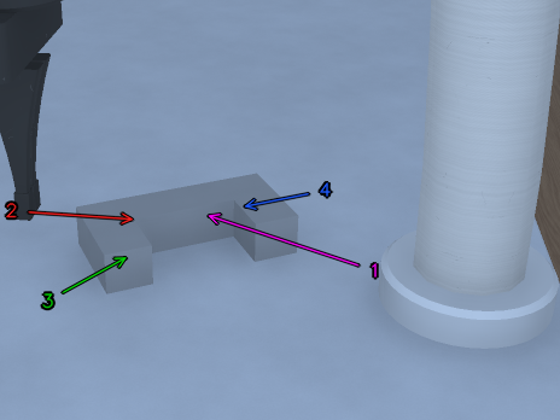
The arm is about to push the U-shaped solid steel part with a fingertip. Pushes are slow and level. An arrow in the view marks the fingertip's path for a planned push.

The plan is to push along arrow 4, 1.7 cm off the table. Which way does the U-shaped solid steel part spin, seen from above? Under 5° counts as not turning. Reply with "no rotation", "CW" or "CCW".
no rotation
